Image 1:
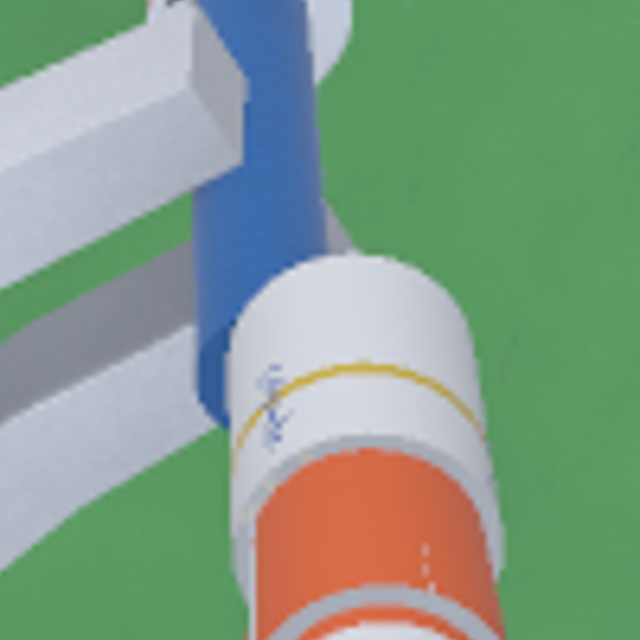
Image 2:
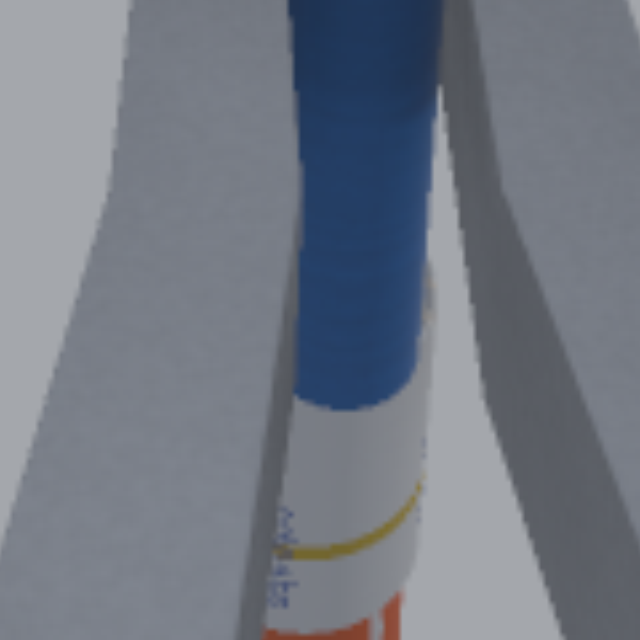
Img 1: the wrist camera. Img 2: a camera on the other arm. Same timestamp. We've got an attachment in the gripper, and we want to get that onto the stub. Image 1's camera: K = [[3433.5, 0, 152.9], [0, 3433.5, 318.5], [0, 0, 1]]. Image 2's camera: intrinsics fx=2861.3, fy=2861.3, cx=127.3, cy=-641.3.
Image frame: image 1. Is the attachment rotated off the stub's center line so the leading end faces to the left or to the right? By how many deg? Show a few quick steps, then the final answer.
Leading end at [350, 361]
30 mm back along its center line: [372, 605]
If it were straight, that would be at [372, 605]
The difference has a component of 0.0 px to the left
At about 16.98 px/mm, that's 0.0 / 16.98 = 0.0 mm
Its tail end leans asin(0.0 / 30) = 0° that way
Answer: 0°

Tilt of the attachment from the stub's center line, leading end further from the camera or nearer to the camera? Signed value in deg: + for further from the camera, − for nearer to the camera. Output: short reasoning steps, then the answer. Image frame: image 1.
If it were straight, the attachment would be seen about 29° from end-on
It's seen about 29° from end-on
Its tail end leans 29 - 29 = 0°
Answer: 0

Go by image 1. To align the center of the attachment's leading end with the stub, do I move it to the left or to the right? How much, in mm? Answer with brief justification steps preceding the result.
Leading end at [350, 361], stub at [266, 377]
Gap along the axis ≈ 0.5 mm
Pushed straight on, it lands at [350, 357]
Its miss has a component of 84.4 px to the right
Scale that way ≈ 14.95 px/mm
Offset = 84.4 / 14.95 = 5.6 mm
Answer: 5.6 mm left

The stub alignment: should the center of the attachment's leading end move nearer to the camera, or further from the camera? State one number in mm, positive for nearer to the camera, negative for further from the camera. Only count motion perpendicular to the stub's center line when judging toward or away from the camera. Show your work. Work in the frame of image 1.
Image 1: leading end at [350, 361], stub at [266, 377]
Image 2: leading end at [310, 283], stub at [340, 346]
Let g be the gap along the axis, d the offset away from image 1's camera, and s the offset to the right in image 1
s ≈ 5.6 mm
In image 1 it looks -0.8 mm out along the axis: 0.48 g + 0.87 d - 0.02 s = -0.8
In image 2 it looks -2.2 mm across the axis (right is positive): -0.84 d - 0.54 s = -2.2
Solving: g = 0.3 mm, d = -1.0 mm
Answer: -1.0

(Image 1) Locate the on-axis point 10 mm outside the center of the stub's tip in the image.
[270, 452]

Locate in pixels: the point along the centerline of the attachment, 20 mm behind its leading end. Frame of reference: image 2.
[300, 489]

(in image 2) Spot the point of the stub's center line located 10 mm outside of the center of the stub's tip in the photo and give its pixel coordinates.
[334, 453]

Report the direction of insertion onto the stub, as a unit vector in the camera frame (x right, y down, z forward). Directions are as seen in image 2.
[0.00, -0.86, -0.50]

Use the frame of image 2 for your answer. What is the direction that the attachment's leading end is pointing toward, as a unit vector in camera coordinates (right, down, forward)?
[0.00, -0.86, -0.50]

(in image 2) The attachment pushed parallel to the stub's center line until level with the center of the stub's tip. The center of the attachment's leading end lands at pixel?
[310, 278]
